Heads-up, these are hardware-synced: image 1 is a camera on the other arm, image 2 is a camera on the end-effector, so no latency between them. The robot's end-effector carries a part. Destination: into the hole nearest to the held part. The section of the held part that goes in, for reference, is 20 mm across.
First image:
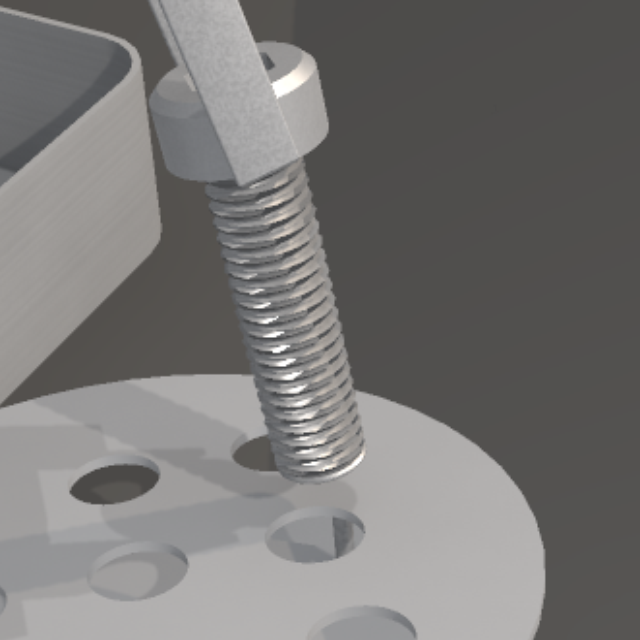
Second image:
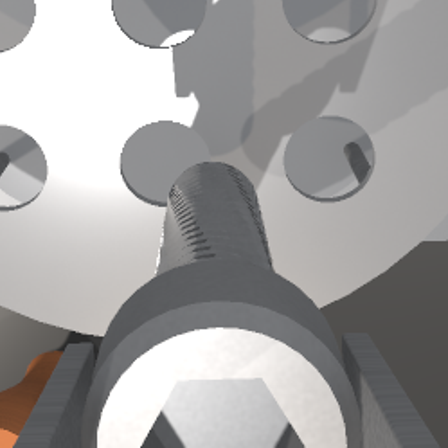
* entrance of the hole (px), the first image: [314, 534]
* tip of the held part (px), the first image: [322, 459]
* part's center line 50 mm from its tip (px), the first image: [270, 243]
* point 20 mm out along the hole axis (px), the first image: [306, 451]
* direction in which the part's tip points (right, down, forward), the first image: [0.21, 0.78, 0.59]
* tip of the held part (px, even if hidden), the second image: [212, 204]
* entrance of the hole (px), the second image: [165, 164]
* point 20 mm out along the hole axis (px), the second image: [160, 201]
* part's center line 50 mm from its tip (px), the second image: [216, 307]
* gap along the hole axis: 11 mm
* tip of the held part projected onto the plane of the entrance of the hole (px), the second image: [211, 183]
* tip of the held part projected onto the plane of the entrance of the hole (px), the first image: [326, 503]
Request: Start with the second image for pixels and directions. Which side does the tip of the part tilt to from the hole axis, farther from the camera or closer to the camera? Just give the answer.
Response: farther
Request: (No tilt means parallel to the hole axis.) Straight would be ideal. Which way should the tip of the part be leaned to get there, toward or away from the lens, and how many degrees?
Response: Toward the lens, 7.0°
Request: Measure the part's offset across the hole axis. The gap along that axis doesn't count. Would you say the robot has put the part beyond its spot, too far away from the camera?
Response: Yes
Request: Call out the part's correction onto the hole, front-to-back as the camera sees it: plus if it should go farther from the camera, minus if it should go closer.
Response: -4 mm
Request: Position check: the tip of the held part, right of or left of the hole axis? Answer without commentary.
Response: right
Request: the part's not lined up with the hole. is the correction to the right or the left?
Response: to the left
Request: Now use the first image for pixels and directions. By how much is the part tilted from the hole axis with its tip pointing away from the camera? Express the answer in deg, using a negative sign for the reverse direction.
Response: 1.1
